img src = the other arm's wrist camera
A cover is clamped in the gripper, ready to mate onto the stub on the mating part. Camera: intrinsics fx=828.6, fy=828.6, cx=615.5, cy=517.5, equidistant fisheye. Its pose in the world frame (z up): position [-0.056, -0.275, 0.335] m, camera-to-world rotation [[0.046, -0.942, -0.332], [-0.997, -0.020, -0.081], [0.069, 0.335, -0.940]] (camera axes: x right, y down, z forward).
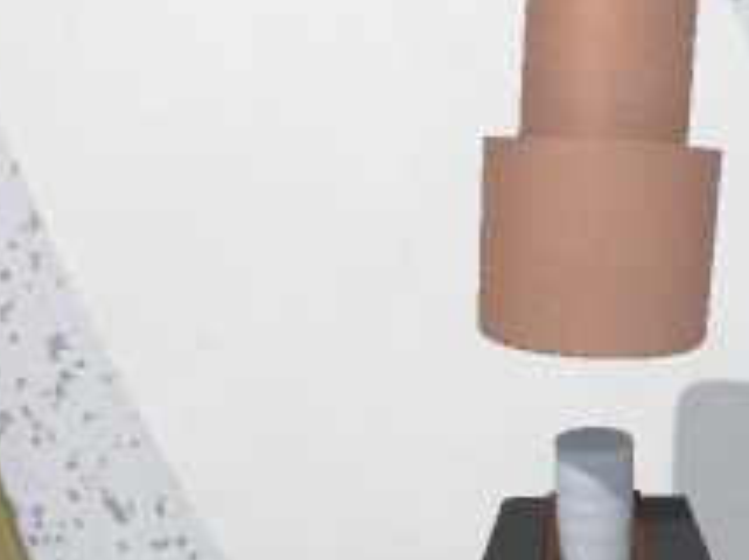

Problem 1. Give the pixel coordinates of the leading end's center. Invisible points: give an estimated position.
(591, 331)
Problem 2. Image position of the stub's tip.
(593, 439)
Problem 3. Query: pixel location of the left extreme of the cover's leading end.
(478, 327)
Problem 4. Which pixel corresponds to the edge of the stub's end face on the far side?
(593, 426)
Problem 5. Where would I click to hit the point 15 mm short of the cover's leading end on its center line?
(602, 157)
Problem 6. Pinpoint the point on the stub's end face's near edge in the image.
(593, 453)
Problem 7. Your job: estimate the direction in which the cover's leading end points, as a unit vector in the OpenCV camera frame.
[-0.06, 0.90, 0.42]
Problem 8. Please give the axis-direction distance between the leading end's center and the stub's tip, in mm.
12
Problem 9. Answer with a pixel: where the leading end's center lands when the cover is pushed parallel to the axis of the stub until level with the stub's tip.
(594, 464)
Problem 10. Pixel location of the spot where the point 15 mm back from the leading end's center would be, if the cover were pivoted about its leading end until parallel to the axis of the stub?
(589, 157)
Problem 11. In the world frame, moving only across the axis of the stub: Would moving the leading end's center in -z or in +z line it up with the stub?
-z
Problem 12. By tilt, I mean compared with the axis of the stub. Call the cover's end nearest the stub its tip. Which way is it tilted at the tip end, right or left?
left
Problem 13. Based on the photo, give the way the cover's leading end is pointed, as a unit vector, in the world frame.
[-0.99, 0.01, -0.10]
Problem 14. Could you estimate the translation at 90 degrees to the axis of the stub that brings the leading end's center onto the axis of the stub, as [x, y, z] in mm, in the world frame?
[0.7, -0.2, -6.6]
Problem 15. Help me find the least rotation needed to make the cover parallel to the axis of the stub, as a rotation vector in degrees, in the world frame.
[0, 0, 4]
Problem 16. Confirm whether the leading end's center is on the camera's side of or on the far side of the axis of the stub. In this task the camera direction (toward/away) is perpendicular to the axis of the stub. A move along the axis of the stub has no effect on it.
Camera's side
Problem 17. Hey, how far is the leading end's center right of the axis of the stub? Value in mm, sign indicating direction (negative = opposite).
0
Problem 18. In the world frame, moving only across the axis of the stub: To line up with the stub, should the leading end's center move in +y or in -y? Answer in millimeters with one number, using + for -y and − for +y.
0
